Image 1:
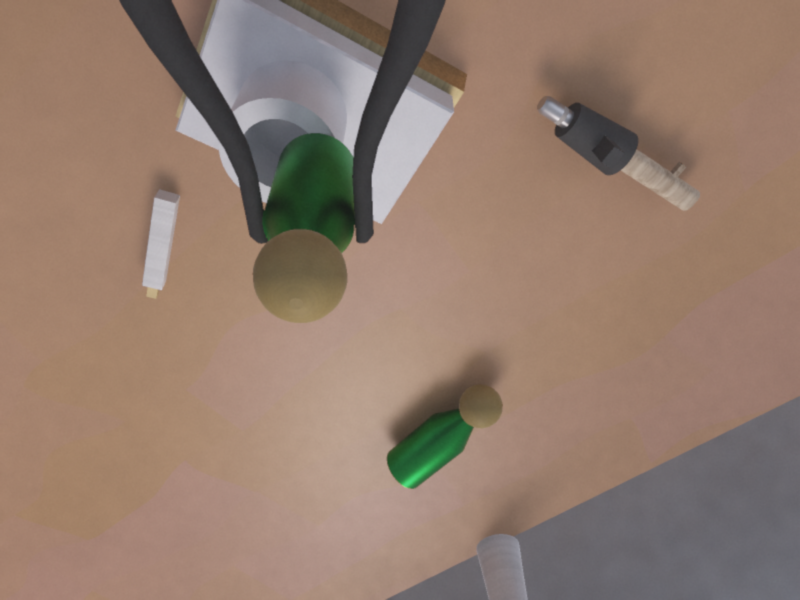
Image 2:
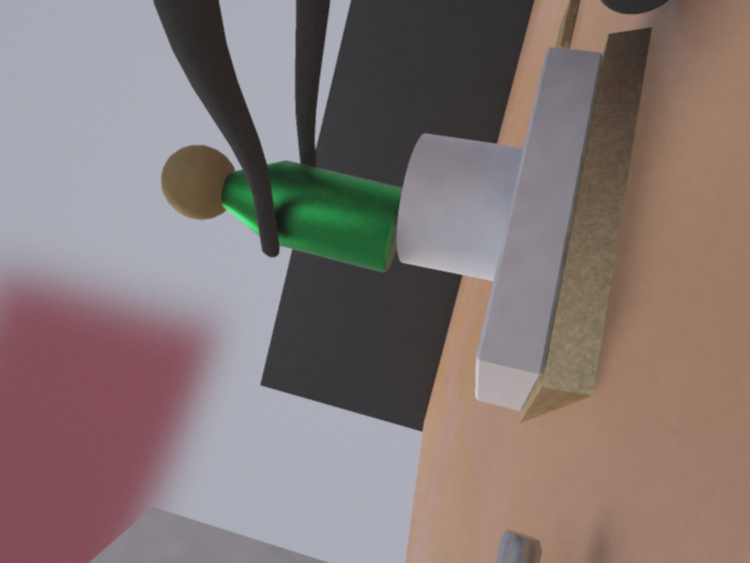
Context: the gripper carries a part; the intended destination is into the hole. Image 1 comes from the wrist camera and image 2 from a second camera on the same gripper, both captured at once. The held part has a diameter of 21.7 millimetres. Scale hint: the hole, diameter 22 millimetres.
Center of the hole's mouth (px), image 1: (279, 155)
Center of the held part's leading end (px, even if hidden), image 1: (317, 169)
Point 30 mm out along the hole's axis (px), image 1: (259, 218)
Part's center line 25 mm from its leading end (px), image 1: (310, 212)
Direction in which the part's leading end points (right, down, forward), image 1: [-0.04, -0.59, 0.81]
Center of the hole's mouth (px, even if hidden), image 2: (415, 199)
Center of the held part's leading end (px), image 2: (396, 231)
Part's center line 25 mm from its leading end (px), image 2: (302, 208)
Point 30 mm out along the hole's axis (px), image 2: (308, 180)
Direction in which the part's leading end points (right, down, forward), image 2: [0.96, 0.25, -0.12]
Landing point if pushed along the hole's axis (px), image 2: (403, 232)
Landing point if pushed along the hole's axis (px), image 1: (318, 166)
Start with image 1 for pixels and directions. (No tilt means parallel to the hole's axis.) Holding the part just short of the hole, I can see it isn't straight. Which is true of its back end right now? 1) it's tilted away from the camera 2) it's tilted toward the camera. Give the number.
2
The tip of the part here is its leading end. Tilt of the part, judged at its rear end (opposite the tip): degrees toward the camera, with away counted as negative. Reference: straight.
7°
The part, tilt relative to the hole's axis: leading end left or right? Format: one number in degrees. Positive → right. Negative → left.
-1
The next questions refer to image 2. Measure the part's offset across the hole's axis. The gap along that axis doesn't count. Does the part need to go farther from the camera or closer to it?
Farther from the camera, by 6.5 mm.
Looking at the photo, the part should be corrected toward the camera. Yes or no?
No
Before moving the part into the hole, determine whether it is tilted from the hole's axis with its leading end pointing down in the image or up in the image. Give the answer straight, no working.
Down
